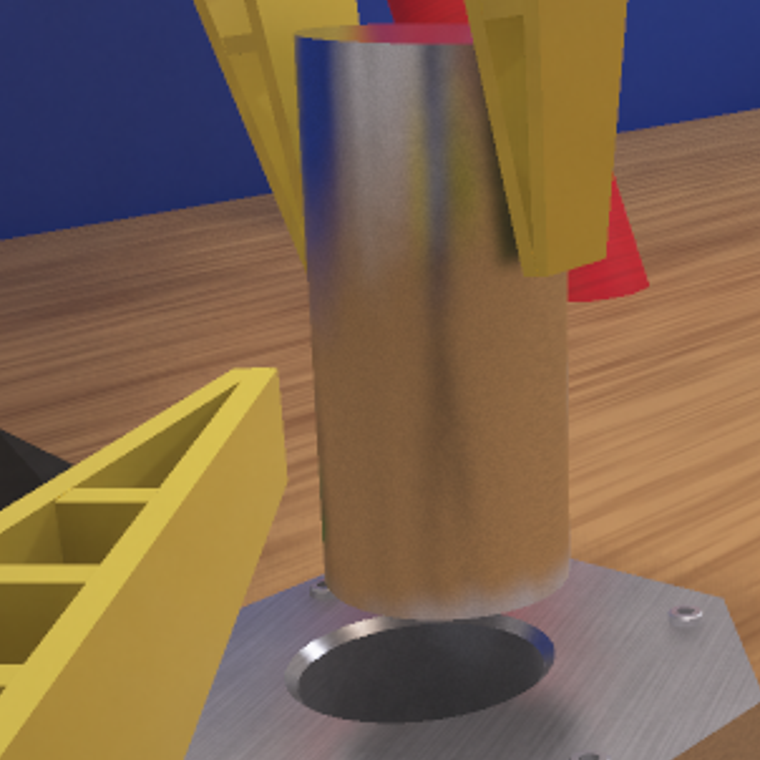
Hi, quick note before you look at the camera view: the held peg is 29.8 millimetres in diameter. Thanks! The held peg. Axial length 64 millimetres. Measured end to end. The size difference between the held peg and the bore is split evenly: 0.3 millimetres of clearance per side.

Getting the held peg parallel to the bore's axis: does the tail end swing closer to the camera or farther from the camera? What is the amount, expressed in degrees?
1° farther
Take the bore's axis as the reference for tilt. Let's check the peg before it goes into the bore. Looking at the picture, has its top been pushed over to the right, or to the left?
Right
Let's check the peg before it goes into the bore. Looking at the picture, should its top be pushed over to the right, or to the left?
Left
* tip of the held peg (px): [448, 571]
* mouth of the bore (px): [421, 661]
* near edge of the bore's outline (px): [424, 715]
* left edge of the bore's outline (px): [296, 674]
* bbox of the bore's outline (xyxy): [296, 613, 543, 717]
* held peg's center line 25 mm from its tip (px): [442, 375]
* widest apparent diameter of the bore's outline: 247 px
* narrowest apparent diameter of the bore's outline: 101 px
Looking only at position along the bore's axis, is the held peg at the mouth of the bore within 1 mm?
no
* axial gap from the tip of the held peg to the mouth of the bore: 11.4 mm
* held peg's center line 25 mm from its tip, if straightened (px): [432, 375]
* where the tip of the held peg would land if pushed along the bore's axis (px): [455, 655]
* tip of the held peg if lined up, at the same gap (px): [413, 576]
